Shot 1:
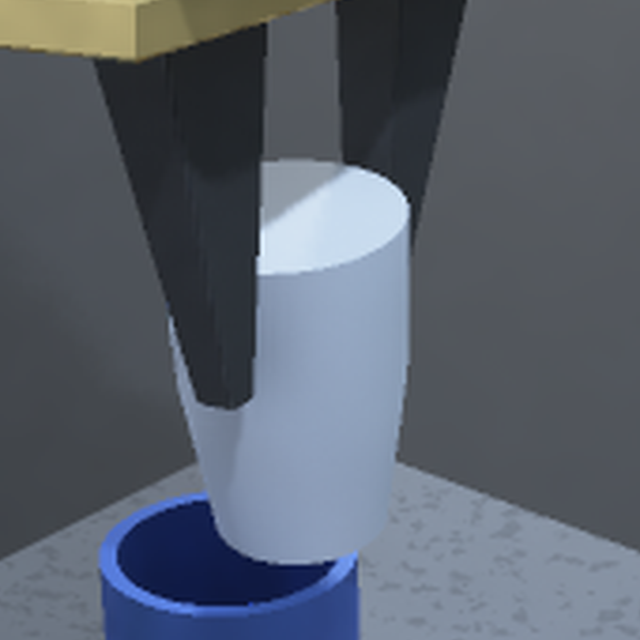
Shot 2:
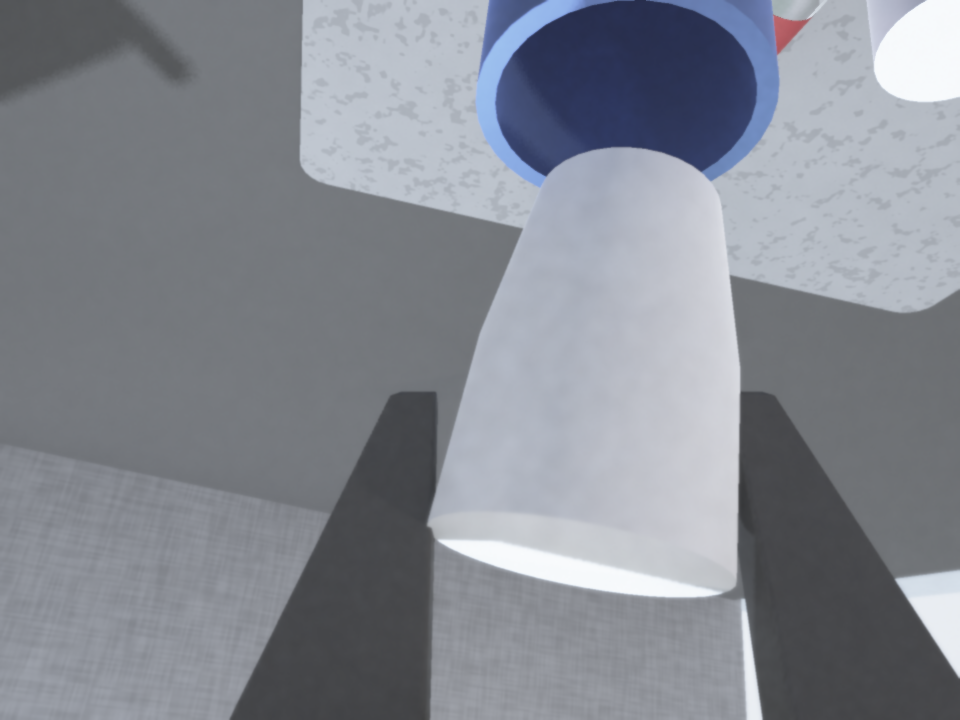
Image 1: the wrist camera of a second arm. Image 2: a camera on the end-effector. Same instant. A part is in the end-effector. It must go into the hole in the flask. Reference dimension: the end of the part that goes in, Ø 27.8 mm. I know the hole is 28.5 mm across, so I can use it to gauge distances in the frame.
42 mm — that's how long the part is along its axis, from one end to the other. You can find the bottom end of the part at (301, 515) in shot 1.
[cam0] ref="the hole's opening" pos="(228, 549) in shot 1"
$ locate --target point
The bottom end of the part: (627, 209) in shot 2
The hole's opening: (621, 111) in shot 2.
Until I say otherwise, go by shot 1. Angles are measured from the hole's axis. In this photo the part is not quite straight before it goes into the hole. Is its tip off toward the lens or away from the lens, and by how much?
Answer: Away from the lens, 6°
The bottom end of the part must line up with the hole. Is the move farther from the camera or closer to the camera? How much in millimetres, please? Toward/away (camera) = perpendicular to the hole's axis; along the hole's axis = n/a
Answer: Farther, 3 mm
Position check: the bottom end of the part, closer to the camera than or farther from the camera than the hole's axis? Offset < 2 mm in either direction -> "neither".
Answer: Closer
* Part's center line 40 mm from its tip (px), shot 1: (282, 228)
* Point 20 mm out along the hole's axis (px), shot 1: (221, 407)
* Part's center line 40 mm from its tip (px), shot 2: (578, 540)
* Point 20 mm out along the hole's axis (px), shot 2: (618, 260)
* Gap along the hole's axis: 6 mm
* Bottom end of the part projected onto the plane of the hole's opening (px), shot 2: (628, 169)
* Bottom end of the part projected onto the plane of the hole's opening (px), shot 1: (302, 558)
